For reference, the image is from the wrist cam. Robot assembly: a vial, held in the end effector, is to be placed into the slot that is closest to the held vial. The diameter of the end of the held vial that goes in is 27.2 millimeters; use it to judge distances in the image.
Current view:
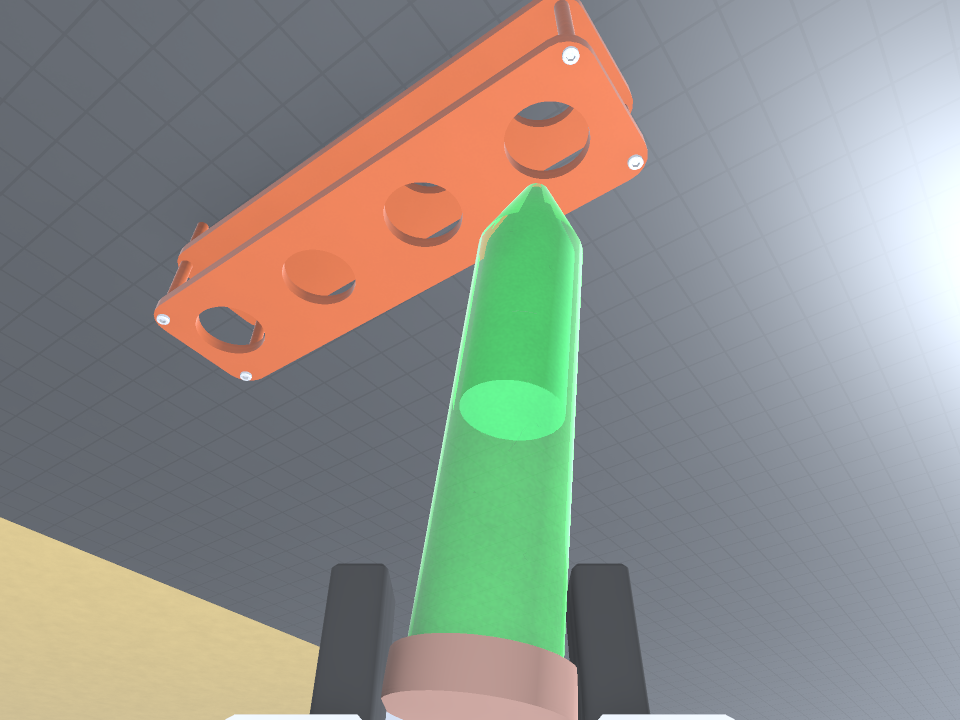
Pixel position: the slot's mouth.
[546, 141]
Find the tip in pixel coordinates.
[536, 193]
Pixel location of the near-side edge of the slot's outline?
[543, 101]
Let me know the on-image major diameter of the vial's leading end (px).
24 px
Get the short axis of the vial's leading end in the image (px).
19 px
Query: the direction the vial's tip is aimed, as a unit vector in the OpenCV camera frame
[0.12, -0.78, 0.61]
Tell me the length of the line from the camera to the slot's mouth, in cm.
23.7 cm
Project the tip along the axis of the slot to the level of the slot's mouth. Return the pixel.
[530, 127]
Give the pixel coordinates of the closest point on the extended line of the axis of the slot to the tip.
[554, 208]
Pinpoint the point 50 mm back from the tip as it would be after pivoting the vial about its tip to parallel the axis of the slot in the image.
[548, 318]
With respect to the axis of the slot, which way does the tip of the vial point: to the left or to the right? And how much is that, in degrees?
right, 7°
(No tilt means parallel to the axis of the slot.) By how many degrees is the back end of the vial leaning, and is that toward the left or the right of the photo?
7°, toward the left.
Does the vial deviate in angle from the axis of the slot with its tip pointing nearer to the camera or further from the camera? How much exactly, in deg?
nearer, 3°
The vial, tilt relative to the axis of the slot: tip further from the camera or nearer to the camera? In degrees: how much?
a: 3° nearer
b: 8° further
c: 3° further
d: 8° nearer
a
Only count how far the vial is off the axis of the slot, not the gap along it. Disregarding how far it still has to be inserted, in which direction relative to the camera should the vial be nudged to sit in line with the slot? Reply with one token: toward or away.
away
